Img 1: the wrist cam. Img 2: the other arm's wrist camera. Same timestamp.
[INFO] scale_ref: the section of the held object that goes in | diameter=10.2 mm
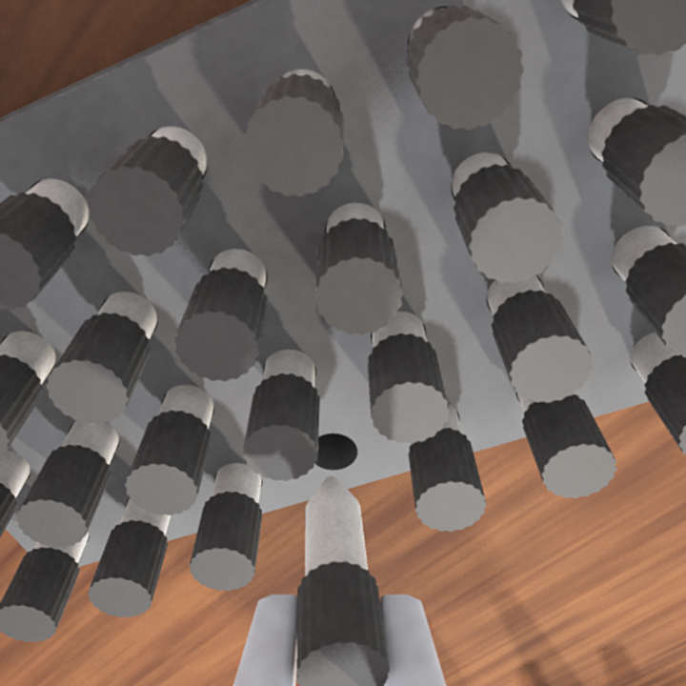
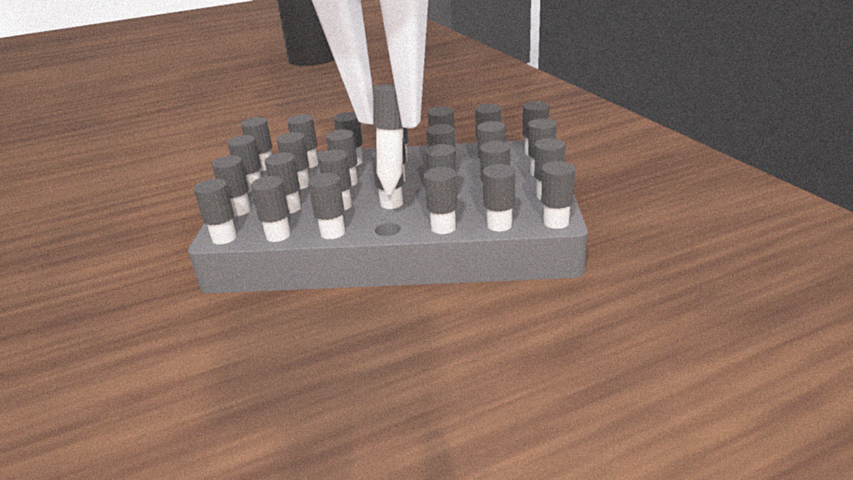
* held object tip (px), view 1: x=330, y=481
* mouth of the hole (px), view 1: x=333, y=452
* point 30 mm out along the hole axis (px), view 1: x=331, y=564
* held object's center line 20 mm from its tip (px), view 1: x=335, y=553
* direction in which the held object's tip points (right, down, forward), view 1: [-0.05, -0.42, 0.91]
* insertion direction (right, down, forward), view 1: [0.00, -0.54, 0.84]
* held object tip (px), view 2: x=389, y=193
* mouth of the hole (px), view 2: x=387, y=229
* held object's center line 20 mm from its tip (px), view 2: x=389, y=146
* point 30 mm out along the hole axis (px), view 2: x=380, y=163
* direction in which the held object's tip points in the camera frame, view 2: [-0.03, 0.90, 0.44]
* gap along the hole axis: 0.014 m
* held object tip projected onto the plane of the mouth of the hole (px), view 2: x=392, y=223
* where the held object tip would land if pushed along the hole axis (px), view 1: x=331, y=433
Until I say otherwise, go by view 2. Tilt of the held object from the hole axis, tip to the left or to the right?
left
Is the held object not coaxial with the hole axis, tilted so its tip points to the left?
yes
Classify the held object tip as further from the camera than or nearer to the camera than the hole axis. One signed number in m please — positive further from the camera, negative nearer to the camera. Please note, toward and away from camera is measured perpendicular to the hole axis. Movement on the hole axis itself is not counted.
0.005
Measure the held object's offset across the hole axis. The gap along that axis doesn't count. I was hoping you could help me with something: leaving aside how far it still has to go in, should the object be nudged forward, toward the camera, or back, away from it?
forward
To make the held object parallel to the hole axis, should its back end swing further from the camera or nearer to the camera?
nearer
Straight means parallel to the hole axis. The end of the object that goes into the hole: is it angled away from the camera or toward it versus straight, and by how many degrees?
Toward the camera, 5.4°
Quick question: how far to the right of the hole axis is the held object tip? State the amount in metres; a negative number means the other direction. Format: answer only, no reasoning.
0.002
